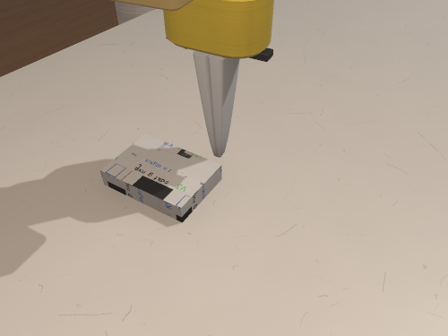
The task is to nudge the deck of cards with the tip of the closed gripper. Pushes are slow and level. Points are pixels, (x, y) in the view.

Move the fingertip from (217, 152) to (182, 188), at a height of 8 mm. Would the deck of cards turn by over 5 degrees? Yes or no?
Yes
